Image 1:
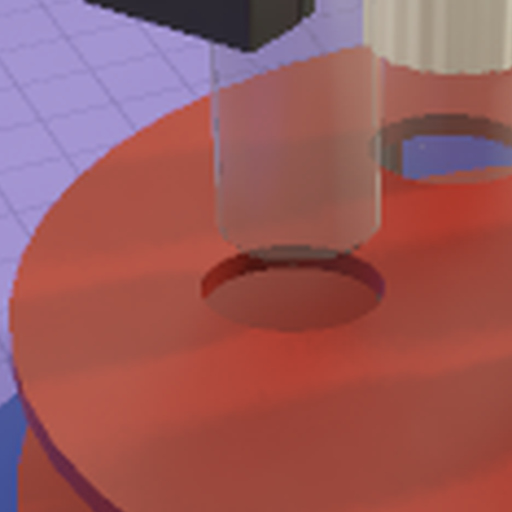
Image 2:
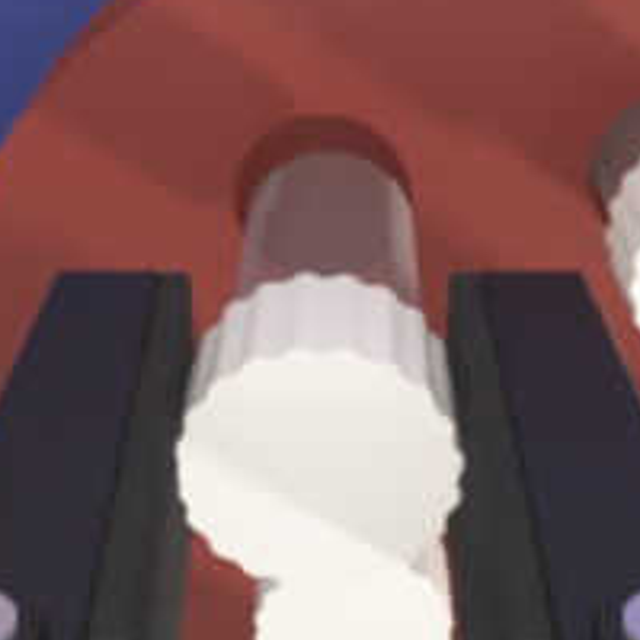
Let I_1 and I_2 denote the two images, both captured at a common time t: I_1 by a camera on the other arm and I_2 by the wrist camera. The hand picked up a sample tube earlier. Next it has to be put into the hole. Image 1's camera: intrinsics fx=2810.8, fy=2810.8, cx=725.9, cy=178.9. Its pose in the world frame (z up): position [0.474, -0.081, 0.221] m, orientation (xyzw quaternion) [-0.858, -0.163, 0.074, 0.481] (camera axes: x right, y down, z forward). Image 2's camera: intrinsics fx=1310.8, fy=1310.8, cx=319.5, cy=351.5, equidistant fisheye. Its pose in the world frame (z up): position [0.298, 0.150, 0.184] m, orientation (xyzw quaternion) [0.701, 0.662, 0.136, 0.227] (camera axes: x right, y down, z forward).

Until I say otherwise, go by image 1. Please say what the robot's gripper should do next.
It's lined up and straight, so push it straight in.

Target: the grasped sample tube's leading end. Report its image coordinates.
(299, 229)

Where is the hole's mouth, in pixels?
(293, 287)

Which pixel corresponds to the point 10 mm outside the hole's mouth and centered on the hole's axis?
(293, 200)

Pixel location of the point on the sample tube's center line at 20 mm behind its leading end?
(293, 51)

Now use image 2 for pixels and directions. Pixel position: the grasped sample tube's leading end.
(330, 224)

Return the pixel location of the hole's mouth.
(321, 198)

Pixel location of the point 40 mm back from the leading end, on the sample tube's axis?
(319, 433)

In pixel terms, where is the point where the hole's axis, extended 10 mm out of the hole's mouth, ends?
(322, 237)

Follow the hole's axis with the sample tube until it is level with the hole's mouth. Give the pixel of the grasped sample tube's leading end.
(329, 199)

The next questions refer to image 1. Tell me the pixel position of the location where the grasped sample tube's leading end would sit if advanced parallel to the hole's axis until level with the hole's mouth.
(299, 284)
